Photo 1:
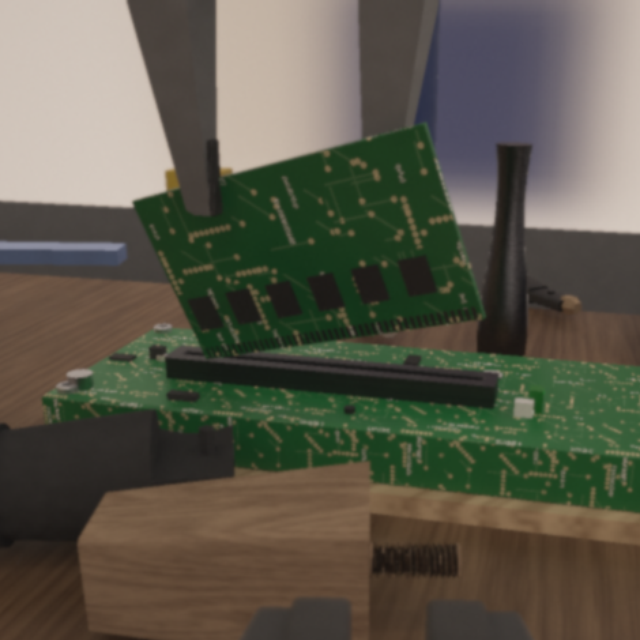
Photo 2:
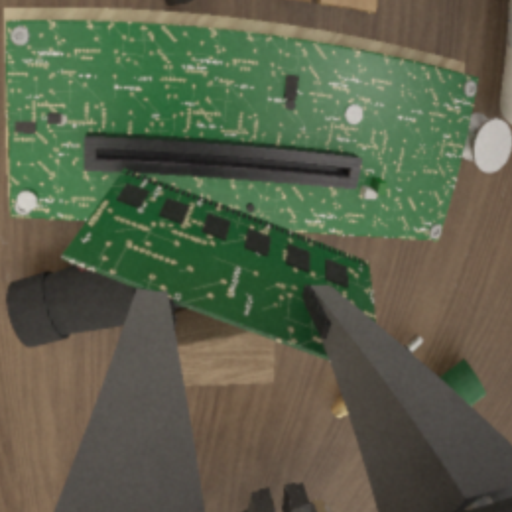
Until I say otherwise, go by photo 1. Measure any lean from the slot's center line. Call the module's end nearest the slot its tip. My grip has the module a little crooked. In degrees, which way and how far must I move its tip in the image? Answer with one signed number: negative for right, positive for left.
20°

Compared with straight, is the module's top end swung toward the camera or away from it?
The top end is swung toward the camera.

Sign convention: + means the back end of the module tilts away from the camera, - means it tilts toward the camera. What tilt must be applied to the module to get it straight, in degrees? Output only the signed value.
+5

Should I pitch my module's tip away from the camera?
No.

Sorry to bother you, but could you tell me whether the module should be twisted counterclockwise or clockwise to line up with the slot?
Counterclockwise

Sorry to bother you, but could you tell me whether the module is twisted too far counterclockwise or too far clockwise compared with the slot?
Clockwise

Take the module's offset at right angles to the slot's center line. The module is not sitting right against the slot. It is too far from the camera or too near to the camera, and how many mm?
Too near to the camera, by 16 mm.

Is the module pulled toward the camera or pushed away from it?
pulled

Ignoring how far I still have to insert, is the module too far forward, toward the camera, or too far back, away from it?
It's too far forward.

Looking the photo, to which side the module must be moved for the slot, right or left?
Left

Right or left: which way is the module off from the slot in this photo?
It's off to the right.

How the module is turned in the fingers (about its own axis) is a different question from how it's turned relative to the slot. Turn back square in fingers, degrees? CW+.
-9°
